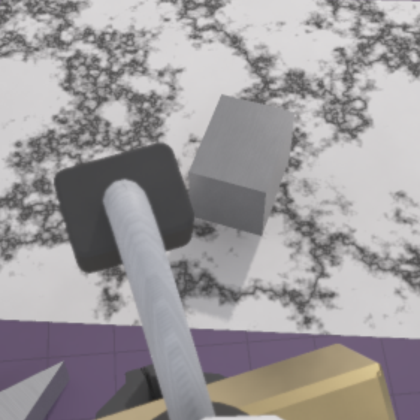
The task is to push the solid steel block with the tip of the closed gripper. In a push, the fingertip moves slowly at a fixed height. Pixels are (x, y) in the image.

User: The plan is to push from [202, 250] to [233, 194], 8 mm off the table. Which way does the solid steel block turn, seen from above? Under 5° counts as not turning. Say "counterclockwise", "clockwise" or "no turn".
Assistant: no turn
